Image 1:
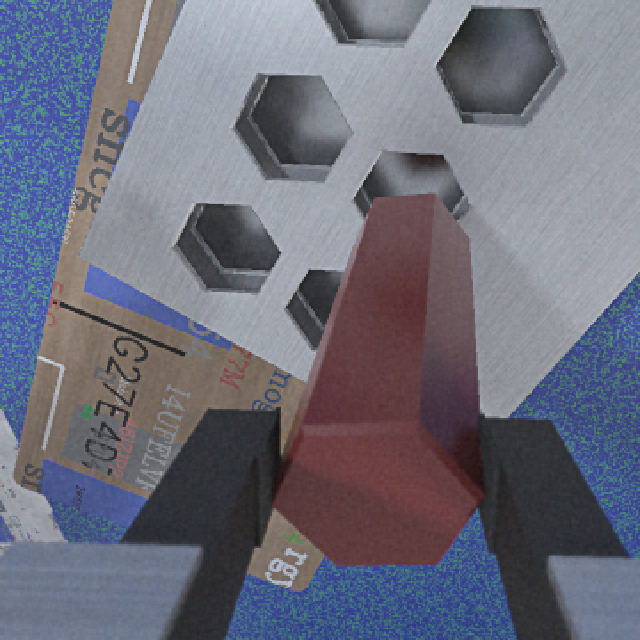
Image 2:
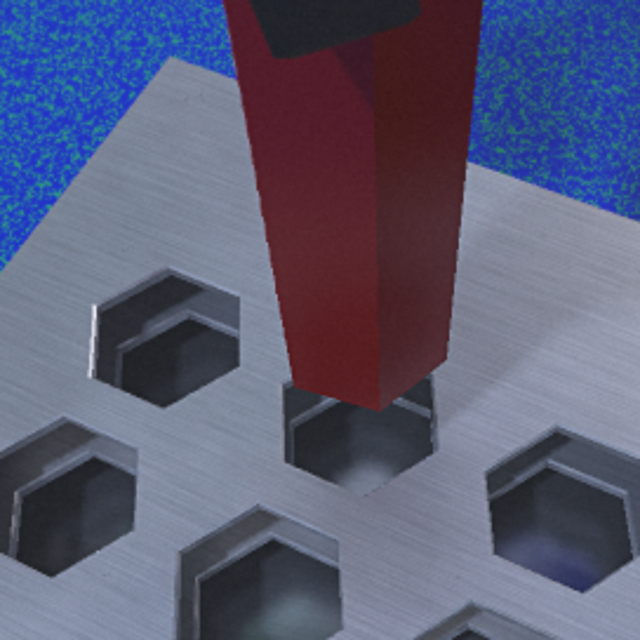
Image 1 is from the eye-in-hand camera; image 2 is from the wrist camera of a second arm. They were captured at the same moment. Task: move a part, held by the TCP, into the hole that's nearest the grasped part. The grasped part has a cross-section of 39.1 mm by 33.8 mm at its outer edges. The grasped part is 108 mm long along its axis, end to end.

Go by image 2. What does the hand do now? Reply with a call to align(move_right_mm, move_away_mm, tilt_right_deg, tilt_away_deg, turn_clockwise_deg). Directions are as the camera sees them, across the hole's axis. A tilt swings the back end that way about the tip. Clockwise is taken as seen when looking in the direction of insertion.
align(-3.2, -1.9, -2, 0, 8)
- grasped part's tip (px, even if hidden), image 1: (410, 241)
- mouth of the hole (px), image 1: (410, 203)
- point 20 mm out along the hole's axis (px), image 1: (406, 222)
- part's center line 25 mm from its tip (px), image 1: (405, 277)
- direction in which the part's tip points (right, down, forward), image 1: [0.09, -0.43, 0.90]
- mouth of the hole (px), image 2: (358, 416)
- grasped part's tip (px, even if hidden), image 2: (362, 339)
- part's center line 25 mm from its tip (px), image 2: (358, 263)
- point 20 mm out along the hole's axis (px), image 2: (352, 371)
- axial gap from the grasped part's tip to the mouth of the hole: 29.1 mm
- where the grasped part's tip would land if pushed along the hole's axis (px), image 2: (369, 408)
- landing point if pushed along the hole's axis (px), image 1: (415, 211)
